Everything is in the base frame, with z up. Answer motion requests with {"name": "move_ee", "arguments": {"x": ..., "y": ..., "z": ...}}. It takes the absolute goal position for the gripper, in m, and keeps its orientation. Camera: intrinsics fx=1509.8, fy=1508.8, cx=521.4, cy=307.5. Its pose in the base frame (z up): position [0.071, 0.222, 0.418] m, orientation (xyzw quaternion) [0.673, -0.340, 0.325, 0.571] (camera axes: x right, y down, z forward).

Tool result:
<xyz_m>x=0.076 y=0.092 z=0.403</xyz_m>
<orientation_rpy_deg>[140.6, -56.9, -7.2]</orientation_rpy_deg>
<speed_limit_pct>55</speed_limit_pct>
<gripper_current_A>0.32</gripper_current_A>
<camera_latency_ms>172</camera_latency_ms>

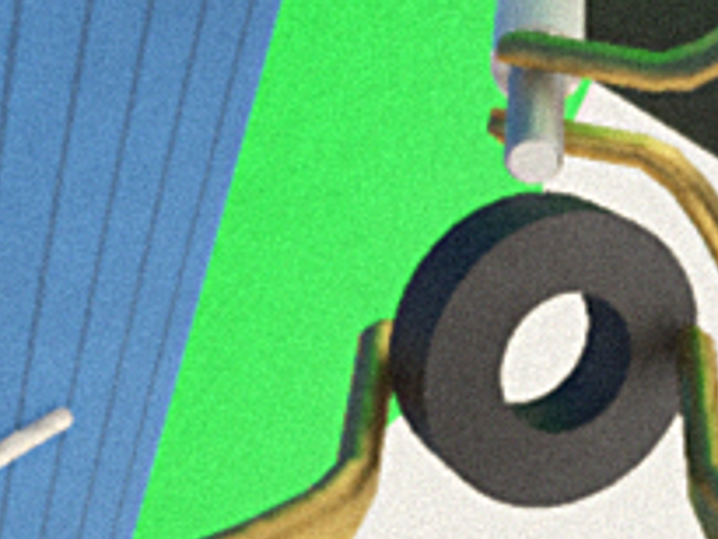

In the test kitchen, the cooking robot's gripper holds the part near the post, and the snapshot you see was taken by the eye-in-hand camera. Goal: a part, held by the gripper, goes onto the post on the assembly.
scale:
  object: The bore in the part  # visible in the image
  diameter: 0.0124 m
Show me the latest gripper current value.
0.32 A
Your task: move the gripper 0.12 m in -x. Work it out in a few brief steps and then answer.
Now at x=0.076 y=0.092 z=0.403
Move by x=-0.120 y=0.000 z=0.000
x: 0.076 - 0.120 = -0.044
y: 0.092 + 0.000 = 0.092
z: 0.403 + 0.000 = 0.403
So: {"name": "move_ee", "arguments": {"x": -0.044, "y": 0.092, "z": 0.403}}
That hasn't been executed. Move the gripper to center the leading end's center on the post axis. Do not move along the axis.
{"name": "move_ee", "arguments": {"x": 0.074, "y": 0.090, "z": 0.404}}
